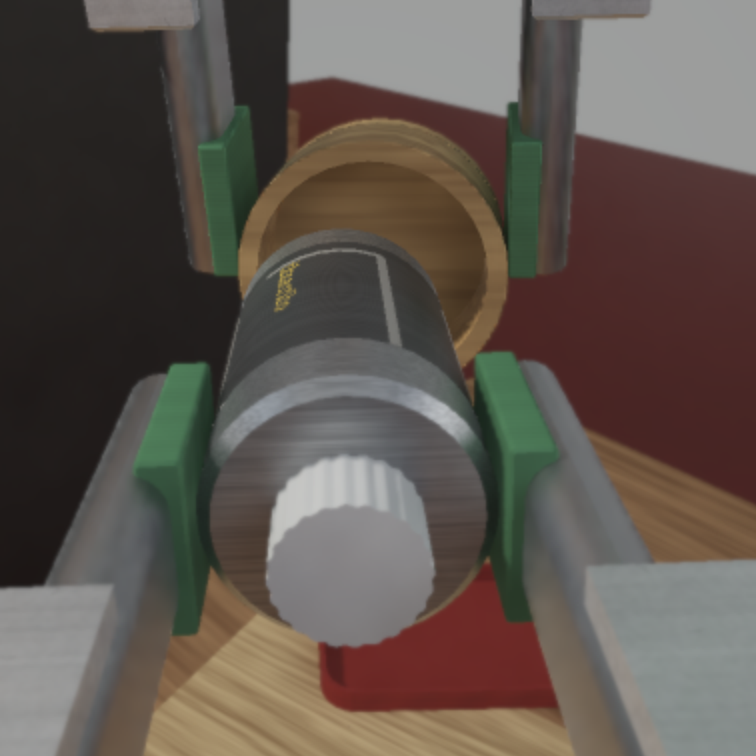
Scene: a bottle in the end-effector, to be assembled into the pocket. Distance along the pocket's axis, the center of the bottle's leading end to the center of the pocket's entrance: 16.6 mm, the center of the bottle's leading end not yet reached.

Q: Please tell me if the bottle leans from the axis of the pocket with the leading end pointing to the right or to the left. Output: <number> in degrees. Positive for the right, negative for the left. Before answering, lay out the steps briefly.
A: Leading end at (341, 322)
50 mm back along its center line: (345, 439)
If it were straight, that would be at (301, 441)
The difference has a component of 41.2 px to the right
At about 6.53 px/mm, that's 41.2 / 6.53 = 6.3 mm
Its back end leans asin(6.3 / 50) = 7° that way, so its leading end points to the left
Answer: -7
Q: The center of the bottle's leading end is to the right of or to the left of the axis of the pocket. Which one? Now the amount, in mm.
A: left, 3.1 mm
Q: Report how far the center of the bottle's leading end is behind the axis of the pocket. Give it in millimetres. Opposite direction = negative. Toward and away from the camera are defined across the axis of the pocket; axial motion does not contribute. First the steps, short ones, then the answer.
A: Leading end at (341, 322), pocket at (371, 275)
Gap along the axis ≈ 16.6 mm
Pushed straight in, it lands at (350, 294)
Its miss has a component of 24.2 px away from the viewer
Scale that way ≈ 4.33 px/mm
Offset = 24.2 / 4.33 = 5.6 mm
Answer: 5.6
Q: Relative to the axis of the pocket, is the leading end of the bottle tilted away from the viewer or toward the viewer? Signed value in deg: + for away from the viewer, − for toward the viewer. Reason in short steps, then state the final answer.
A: Leading end at (341, 322)
50 mm back along its center line: (345, 439)
If it were straight, that would be at (301, 441)
The difference has a component of 13.1 px toward the viewer
At about 5.74 px/mm, that's 13.1 / 5.74 = 2.3 mm
Its back end leans asin(2.3 / 50) = 3° that way, so its leading end points away from the viewer
Answer: 3
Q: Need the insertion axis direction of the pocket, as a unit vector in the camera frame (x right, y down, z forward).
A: [0.12, -0.34, 0.93]
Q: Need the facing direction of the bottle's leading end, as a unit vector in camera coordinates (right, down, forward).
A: [-0.02, -0.33, 0.94]
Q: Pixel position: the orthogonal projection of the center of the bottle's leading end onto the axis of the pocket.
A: (363, 302)
